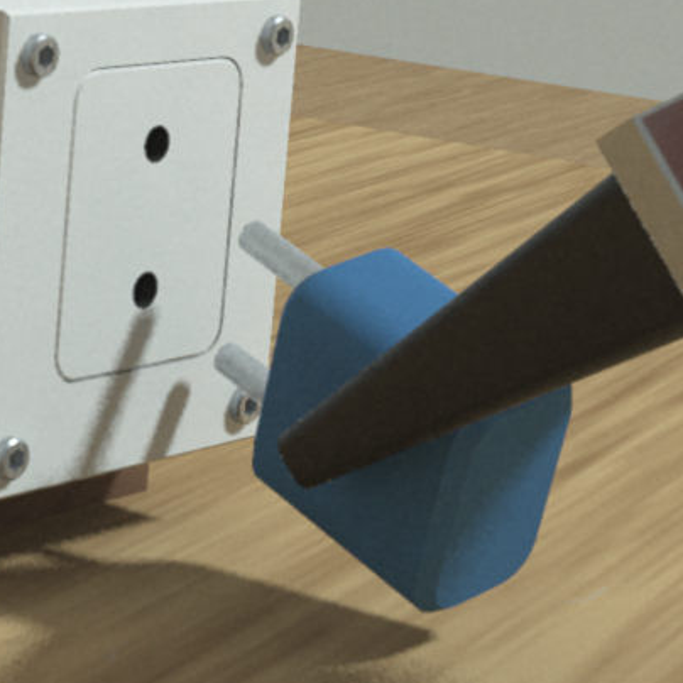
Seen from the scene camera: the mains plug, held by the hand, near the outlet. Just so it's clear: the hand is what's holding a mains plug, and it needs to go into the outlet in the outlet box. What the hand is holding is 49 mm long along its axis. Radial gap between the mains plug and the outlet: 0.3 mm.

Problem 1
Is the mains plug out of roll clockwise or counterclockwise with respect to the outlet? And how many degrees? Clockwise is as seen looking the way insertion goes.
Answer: counterclockwise, 11.4°
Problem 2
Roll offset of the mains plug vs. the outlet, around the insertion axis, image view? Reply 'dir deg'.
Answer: ccw 11.4
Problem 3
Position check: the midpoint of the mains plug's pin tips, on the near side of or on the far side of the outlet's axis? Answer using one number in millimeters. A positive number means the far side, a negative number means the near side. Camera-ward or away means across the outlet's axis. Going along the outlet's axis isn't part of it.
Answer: 12
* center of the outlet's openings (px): (151, 217)
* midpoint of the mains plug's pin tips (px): (236, 294)
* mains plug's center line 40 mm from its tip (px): (452, 461)
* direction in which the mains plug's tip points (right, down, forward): [-0.68, -0.48, 0.55]
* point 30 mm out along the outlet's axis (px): (335, 264)
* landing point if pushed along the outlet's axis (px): (195, 283)
